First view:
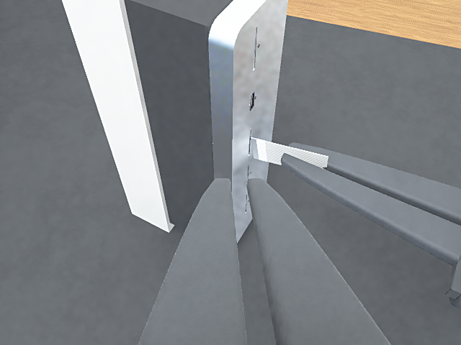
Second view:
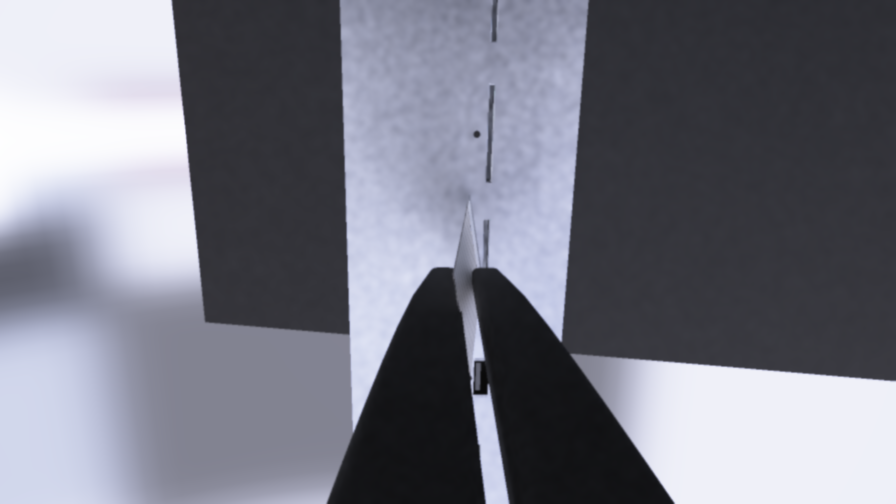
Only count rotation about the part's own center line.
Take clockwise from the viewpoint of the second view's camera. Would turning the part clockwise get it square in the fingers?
yes

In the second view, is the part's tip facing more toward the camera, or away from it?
away

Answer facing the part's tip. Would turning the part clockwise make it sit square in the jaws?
no
